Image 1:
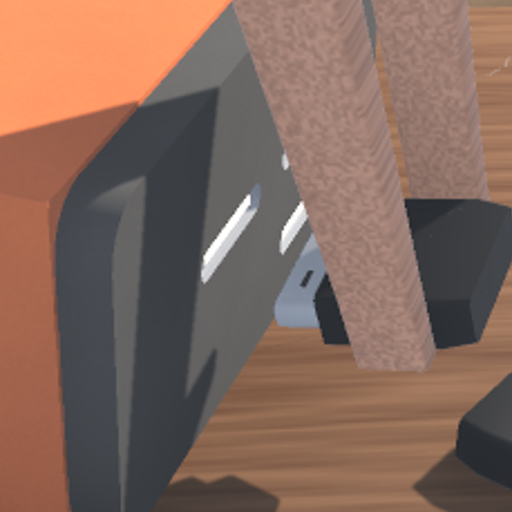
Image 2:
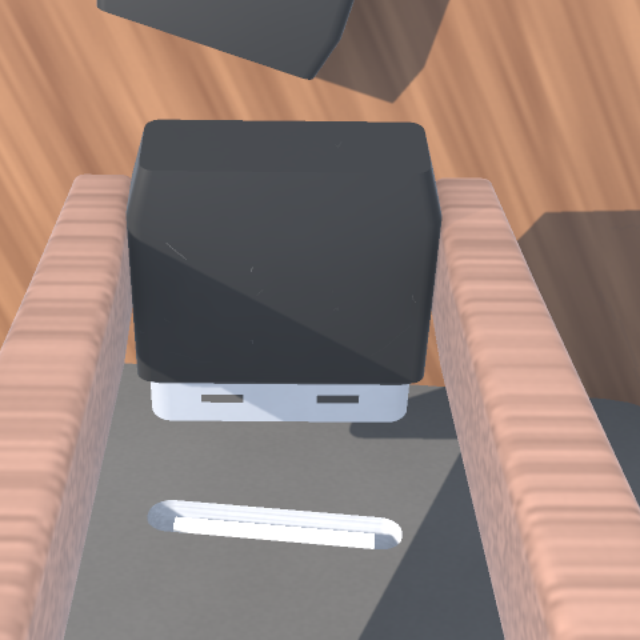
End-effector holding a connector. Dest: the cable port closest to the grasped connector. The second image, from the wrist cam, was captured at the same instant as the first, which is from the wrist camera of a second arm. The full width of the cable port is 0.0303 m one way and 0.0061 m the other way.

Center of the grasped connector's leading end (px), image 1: x=301, y=268
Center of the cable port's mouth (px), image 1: x=231, y=231
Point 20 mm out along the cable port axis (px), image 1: x=337, y=254
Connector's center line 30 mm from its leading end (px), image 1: x=460, y=272
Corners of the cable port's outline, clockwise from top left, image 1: x=260, y=177, x=259, y=206, x=201, y=288, x=201, y=258
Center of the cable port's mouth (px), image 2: x=273, y=524
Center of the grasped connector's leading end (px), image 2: x=279, y=405
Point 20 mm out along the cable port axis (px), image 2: x=277, y=378
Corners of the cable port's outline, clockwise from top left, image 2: x=154, y=498, x=401, y=519, x=400, y=551, x=143, y=529
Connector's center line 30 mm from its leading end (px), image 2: x=283, y=196
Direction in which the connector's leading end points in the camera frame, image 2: [-0.02, 0.80, 0.60]
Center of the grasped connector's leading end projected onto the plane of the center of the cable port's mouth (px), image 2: x=277, y=500
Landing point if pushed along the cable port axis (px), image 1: x=232, y=253
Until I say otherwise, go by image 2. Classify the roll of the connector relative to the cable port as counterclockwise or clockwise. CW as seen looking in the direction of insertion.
Counterclockwise
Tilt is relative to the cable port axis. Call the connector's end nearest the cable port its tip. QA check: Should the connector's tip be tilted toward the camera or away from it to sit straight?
The tip should be tilted 13° toward the camera.
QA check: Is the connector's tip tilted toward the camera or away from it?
The tip is tilted 13° away from the camera.
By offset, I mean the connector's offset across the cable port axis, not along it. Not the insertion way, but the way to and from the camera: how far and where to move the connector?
5 mm closer to the camera
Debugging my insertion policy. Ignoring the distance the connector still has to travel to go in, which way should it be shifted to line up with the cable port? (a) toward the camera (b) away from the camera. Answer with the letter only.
a
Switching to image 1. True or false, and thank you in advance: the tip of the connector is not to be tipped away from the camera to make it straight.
True
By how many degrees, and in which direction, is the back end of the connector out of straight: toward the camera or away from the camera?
8°, toward the camera
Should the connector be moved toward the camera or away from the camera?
toward the camera
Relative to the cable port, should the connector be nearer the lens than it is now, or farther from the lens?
Nearer
